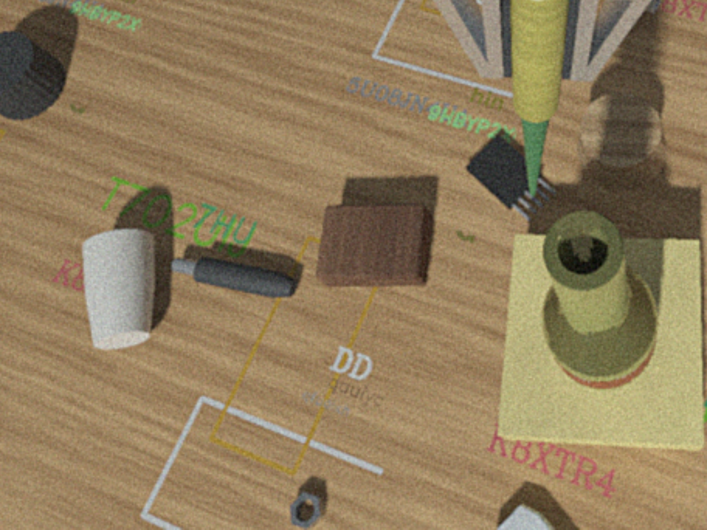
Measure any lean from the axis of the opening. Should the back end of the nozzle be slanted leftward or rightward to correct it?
It should be slanted leftward.

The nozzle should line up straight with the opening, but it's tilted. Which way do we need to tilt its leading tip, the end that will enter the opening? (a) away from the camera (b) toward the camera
b

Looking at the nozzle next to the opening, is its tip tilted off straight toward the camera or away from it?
Its tip is tilted off away from the camera.

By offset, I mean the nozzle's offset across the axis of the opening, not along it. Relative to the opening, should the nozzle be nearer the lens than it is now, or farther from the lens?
Nearer

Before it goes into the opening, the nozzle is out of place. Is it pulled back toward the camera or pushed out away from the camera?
Pushed out

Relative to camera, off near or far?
Far

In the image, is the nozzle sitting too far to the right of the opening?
No

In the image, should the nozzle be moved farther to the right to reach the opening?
Yes

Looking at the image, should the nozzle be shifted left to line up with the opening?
No
